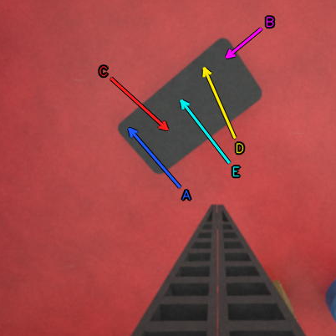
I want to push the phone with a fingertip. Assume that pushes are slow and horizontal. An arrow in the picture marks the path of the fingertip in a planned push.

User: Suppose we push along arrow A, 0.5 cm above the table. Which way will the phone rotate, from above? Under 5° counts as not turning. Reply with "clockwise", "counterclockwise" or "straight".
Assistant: clockwise
